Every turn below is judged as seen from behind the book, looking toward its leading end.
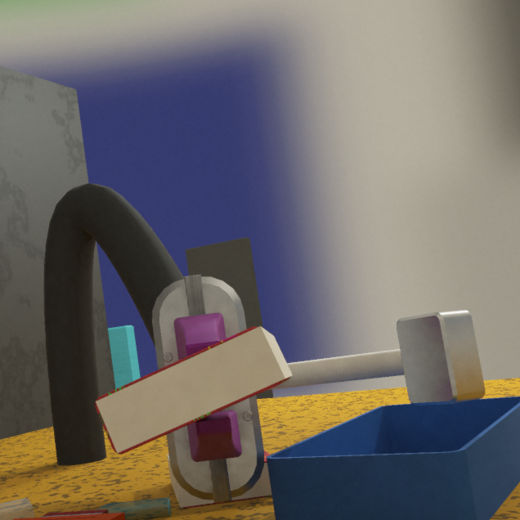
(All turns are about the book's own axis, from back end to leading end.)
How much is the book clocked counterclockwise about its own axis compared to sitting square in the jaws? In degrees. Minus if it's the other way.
-17
